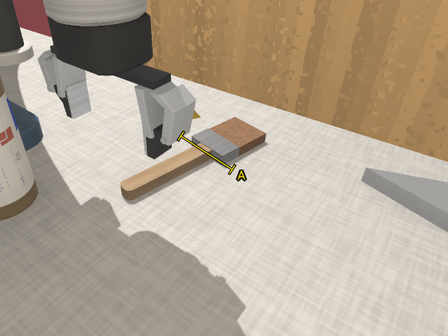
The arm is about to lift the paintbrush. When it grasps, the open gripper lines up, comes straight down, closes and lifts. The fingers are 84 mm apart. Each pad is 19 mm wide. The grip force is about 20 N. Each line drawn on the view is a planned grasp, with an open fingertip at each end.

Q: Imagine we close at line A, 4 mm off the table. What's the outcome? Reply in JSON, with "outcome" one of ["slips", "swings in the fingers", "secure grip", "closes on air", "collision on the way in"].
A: {"outcome": "secure grip"}
